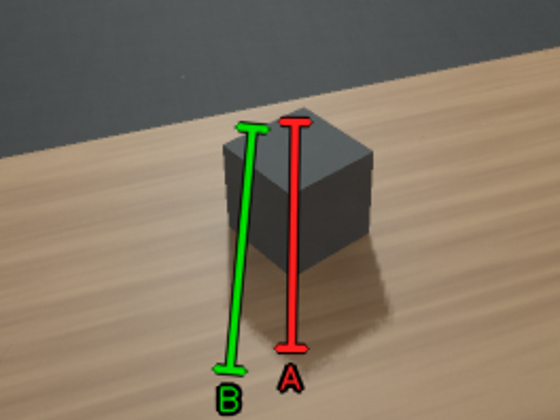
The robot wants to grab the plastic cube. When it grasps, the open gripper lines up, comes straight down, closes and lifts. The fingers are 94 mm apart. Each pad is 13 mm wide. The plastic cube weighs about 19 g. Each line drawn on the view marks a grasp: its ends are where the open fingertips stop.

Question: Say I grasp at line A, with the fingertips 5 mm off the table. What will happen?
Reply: It's held firmly, and lifts cleanly.
